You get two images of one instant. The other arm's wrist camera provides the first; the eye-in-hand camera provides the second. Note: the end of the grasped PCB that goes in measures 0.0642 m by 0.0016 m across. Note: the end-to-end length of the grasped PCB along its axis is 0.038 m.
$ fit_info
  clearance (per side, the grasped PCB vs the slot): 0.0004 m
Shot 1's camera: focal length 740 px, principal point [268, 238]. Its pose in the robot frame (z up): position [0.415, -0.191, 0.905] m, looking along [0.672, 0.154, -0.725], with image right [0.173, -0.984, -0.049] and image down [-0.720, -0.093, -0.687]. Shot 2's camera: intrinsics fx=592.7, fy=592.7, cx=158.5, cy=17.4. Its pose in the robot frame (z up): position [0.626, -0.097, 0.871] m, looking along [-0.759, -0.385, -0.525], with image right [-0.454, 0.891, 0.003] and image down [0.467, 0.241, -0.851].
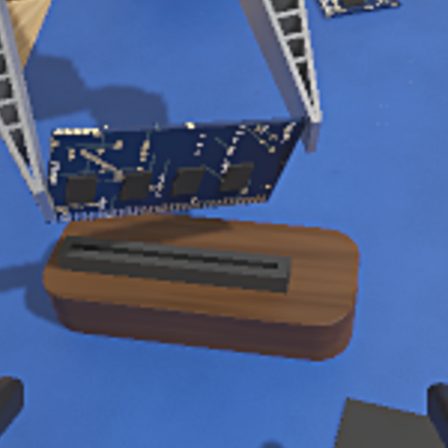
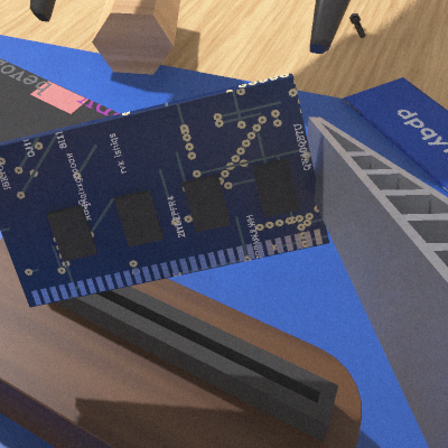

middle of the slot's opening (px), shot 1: [171, 255]
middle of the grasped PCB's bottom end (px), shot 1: [162, 210]
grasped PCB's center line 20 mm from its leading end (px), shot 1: [175, 168]
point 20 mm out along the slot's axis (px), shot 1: [161, 208]
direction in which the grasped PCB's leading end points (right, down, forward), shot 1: [-0.28, 0.51, 0.81]
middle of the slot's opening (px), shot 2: [175, 327]
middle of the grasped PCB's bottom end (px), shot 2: [176, 274]
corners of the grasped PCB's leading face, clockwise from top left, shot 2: [36, 301], [322, 240], [324, 245], [35, 307]
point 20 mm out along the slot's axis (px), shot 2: [177, 272]
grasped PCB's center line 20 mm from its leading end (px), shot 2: [152, 191]
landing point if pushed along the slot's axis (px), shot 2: [175, 327]
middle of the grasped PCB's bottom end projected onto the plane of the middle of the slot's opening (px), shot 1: [172, 255]
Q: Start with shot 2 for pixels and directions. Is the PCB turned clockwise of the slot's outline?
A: No.
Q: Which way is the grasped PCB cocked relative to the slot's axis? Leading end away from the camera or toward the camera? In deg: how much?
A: toward, 16 deg
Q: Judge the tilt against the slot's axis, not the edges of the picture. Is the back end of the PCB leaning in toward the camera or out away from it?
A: away
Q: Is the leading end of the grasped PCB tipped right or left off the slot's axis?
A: right
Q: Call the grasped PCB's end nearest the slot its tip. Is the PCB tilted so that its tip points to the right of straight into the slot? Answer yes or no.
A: yes
